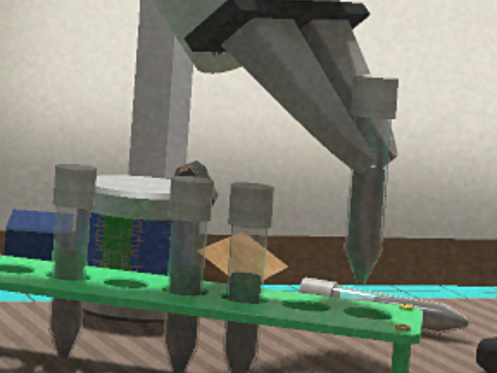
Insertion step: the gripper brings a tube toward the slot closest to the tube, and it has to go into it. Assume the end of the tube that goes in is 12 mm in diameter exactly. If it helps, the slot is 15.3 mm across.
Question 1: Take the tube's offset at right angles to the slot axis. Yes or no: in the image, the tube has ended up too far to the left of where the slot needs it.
Yes
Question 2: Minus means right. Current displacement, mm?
3 mm
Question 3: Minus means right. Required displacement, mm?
-3 mm
